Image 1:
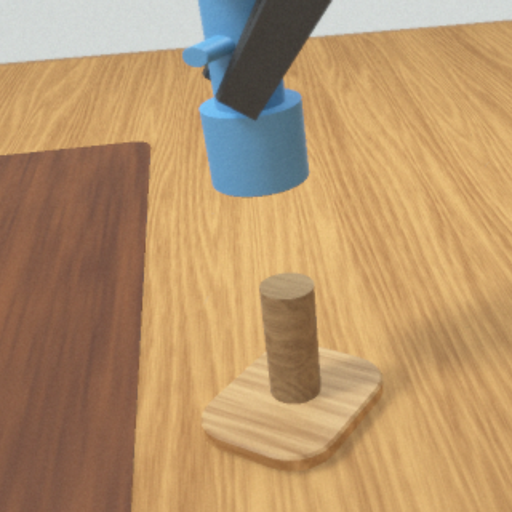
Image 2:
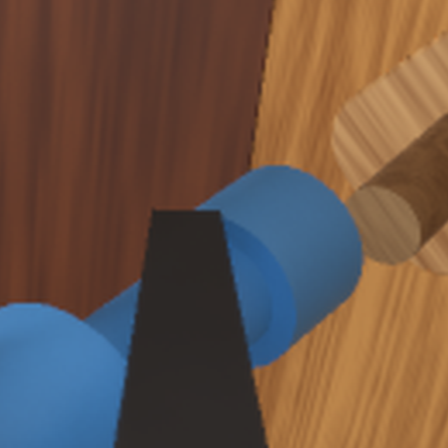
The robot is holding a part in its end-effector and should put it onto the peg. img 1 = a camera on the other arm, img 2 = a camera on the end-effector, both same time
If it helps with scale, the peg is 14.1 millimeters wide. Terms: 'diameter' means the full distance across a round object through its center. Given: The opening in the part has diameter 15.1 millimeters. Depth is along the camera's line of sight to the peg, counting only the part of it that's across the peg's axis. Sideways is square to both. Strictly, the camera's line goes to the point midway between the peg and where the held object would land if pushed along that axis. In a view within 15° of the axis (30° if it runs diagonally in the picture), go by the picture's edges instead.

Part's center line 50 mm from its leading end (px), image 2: x=83, y=400
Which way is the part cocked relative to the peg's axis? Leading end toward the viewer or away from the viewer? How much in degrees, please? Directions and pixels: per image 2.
0°
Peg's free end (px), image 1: x=286, y=285
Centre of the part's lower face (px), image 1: x=261, y=178
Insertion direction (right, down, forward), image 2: [0.56, -0.45, 0.69]
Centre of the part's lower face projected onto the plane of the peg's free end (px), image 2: x=373, y=169
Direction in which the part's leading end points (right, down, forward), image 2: [0.59, -0.42, 0.69]
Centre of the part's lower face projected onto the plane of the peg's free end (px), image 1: x=270, y=270
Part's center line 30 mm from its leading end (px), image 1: x=243, y=50
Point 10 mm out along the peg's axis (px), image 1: x=283, y=250
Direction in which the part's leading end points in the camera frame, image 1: [0.09, 0.82, 0.57]
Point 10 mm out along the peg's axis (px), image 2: x=351, y=253
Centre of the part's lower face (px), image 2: x=293, y=238
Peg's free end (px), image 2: x=381, y=226
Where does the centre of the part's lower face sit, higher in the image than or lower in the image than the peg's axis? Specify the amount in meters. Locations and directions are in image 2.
Higher, 0.0076 m
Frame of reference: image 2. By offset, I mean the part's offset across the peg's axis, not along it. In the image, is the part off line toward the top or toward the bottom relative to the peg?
Toward the top
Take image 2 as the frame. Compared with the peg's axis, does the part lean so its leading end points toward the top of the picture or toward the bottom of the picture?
Down
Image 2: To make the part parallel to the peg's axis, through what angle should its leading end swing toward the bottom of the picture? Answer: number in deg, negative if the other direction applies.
-2
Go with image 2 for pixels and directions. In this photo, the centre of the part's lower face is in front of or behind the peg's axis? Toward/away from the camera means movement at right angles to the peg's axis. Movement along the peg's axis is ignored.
In front
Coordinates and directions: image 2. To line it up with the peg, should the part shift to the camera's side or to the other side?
the other side
